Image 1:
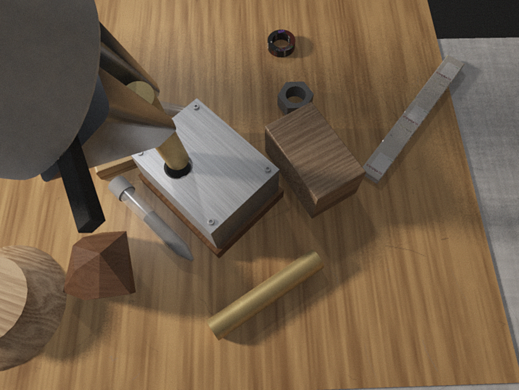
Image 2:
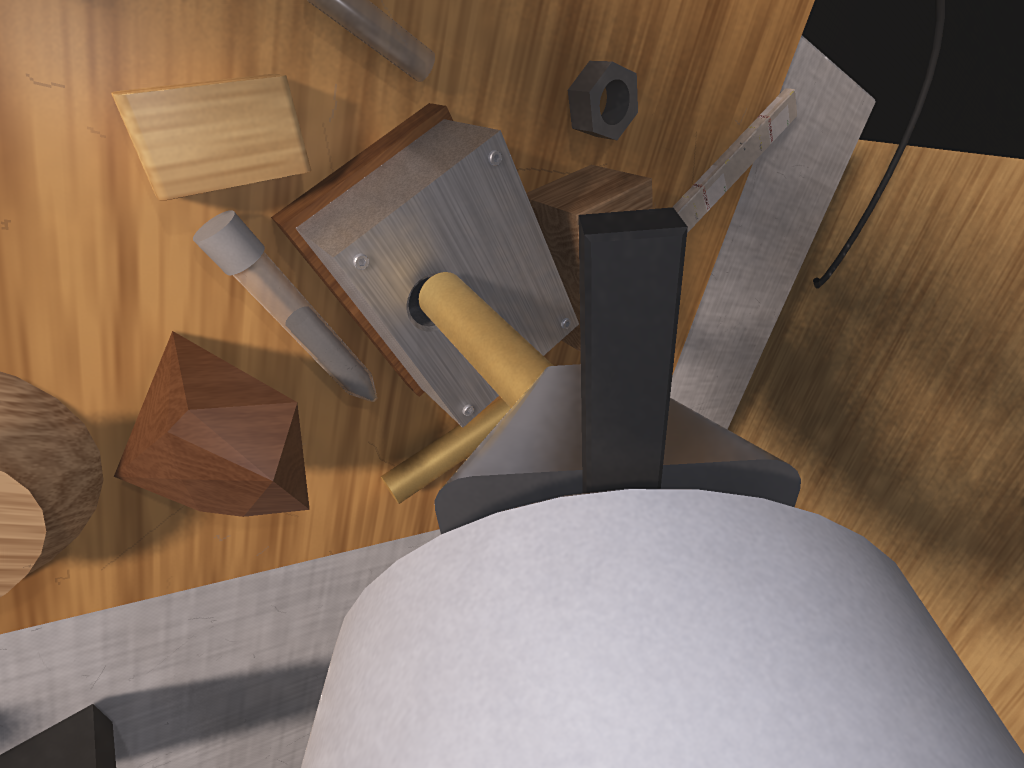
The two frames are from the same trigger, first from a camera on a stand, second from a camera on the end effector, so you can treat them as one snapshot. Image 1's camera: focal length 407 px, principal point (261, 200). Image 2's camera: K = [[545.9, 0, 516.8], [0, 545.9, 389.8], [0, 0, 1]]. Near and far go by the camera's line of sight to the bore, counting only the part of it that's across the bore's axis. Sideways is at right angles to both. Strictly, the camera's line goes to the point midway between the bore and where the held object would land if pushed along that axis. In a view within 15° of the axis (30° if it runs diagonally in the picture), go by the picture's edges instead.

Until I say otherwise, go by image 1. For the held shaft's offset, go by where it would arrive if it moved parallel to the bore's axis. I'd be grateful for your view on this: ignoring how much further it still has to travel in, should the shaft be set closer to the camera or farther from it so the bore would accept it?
closer
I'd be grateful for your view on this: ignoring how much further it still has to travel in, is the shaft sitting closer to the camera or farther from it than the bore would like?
farther
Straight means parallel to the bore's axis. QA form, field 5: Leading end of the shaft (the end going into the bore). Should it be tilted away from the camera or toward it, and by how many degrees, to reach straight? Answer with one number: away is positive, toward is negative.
-8°
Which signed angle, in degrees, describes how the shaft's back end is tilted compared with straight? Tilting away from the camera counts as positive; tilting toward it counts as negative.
-8°
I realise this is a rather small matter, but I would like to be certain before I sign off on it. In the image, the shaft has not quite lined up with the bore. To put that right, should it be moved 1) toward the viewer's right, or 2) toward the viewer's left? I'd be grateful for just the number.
2
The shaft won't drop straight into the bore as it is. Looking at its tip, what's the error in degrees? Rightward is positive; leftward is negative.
+3°
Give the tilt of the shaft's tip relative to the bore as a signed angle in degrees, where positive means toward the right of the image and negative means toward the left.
+3°
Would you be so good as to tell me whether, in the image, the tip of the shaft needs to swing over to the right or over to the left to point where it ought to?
It needs to swing 3° over to the left.
